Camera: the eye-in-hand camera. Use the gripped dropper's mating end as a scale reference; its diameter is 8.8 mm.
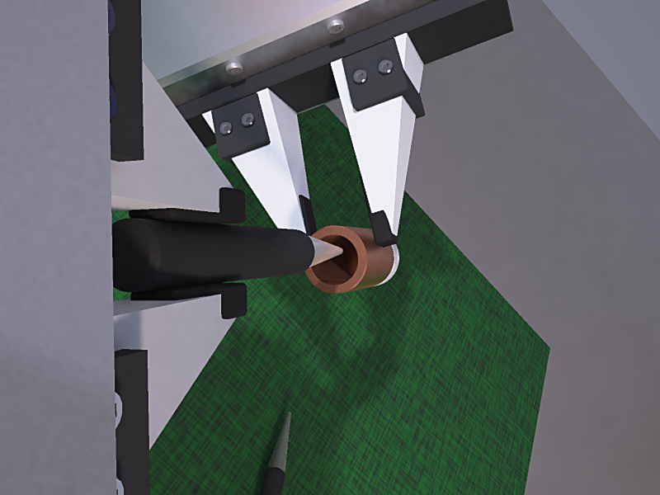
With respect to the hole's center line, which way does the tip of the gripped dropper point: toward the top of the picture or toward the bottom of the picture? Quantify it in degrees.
0 deg
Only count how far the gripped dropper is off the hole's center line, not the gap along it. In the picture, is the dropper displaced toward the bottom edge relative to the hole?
No
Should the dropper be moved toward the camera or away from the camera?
away from the camera
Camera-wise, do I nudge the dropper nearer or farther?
farther
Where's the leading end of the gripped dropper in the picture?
[339, 250]
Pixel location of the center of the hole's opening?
[333, 259]
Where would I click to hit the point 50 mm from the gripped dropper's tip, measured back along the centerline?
[259, 252]
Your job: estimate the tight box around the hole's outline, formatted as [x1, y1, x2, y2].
[310, 234, 358, 284]
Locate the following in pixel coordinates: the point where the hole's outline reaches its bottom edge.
[334, 285]
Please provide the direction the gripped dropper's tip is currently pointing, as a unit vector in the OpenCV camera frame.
[0.32, 0.00, 0.95]
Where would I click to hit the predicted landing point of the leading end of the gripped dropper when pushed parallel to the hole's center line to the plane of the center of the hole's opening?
[348, 250]
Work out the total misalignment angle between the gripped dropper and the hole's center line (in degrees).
0 deg
